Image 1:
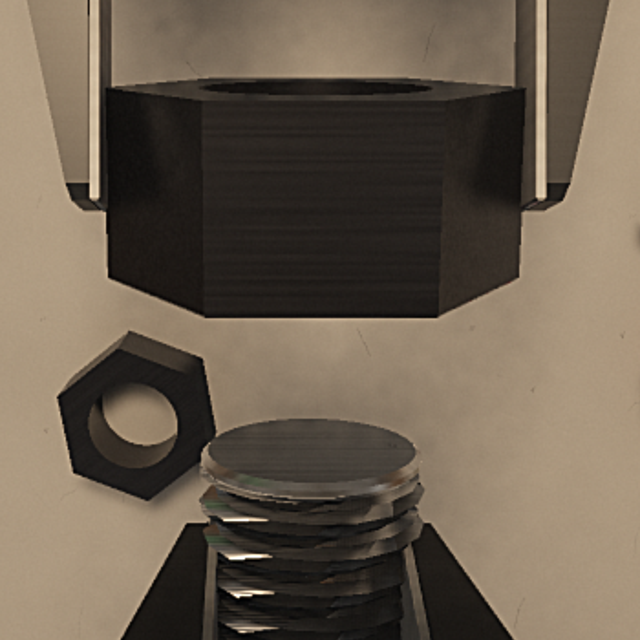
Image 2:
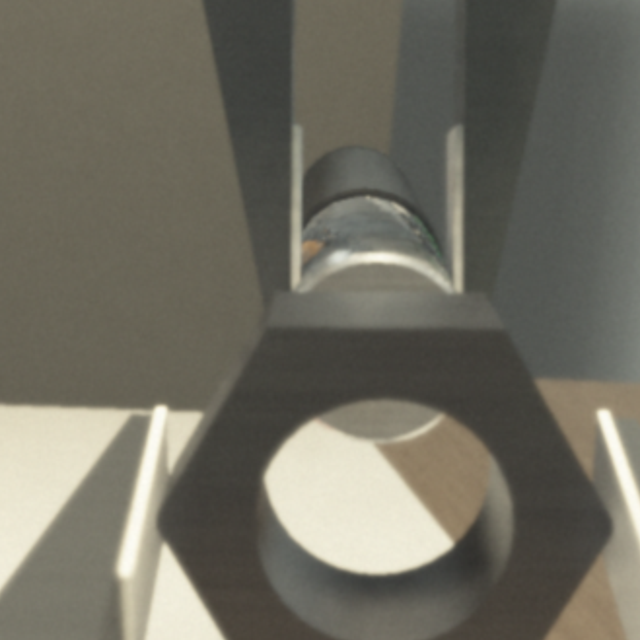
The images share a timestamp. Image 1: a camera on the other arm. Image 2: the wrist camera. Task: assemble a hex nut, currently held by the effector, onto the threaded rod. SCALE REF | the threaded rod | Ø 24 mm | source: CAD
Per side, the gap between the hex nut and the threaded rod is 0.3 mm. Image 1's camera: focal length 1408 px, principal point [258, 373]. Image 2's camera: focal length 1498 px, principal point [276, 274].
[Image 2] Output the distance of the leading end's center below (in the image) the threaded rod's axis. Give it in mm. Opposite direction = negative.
9

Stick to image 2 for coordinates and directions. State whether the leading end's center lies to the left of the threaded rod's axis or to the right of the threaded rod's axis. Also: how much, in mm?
0 mm

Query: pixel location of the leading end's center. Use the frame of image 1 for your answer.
[313, 280]

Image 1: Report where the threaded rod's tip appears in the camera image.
[311, 448]

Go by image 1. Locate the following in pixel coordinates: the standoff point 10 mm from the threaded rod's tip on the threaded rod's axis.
[312, 355]

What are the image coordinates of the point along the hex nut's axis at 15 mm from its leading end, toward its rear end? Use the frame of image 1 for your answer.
[314, 139]

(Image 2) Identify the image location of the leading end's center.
[377, 465]

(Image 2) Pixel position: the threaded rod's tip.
[376, 351]

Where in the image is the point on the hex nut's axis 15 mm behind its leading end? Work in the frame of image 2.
[381, 507]

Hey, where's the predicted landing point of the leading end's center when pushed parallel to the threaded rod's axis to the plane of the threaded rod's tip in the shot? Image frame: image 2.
[372, 427]

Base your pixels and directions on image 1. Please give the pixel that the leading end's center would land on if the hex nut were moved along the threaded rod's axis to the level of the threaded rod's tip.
[311, 422]

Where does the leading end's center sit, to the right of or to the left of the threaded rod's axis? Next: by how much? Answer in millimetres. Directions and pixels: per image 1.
0 mm
